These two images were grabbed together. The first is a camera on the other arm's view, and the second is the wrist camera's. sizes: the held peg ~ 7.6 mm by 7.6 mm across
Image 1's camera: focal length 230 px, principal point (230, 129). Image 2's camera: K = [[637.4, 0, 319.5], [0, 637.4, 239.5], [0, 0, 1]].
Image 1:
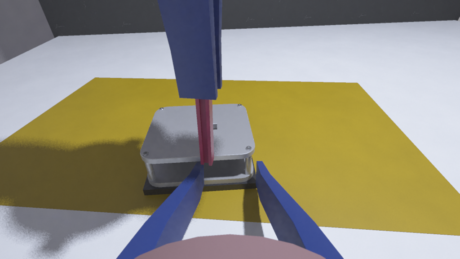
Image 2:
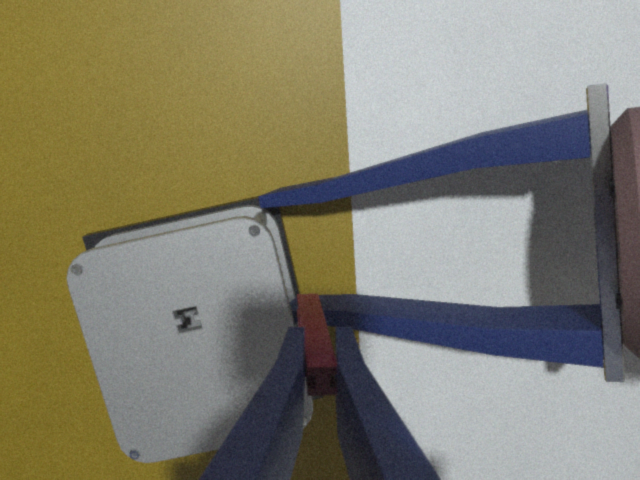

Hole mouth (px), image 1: (211, 126)
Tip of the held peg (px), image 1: (207, 161)
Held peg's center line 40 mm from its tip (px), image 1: (204, 113)
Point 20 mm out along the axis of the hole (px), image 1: (210, 105)
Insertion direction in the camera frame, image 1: [0.01, 0.82, 0.57]
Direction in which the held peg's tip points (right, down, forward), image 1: [-0.02, 0.77, 0.63]
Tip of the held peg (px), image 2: (307, 303)
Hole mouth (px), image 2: (187, 320)
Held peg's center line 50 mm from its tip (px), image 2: (316, 351)
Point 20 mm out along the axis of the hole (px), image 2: (175, 340)
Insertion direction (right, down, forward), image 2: [0.00, -0.22, 0.98]
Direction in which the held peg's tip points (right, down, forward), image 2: [-0.07, -0.17, 0.98]
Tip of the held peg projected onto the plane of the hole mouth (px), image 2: (307, 302)
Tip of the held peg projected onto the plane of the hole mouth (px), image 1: (207, 162)

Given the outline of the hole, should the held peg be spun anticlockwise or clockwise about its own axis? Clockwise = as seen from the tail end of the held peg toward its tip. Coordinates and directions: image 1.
Anticlockwise

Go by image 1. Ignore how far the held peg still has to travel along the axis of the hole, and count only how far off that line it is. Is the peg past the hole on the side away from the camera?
No

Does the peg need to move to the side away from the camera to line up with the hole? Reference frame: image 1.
Yes

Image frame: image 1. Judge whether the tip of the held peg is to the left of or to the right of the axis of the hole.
Left

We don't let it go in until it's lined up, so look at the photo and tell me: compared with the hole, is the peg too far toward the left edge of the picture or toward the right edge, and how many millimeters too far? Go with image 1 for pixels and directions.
Toward the left edge, 5.2 mm

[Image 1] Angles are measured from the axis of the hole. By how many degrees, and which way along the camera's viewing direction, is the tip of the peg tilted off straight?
5° away from the camera

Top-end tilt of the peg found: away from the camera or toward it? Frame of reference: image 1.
The top end is tilted 5° toward the camera.

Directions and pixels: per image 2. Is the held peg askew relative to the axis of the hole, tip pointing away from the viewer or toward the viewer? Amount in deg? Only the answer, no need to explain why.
Away, 4 degrees

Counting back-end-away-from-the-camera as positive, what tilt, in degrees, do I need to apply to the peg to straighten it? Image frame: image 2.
4 degrees

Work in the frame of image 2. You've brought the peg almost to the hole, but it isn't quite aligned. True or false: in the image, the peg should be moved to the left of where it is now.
True

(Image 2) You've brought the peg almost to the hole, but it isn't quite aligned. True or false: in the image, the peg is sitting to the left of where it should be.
False
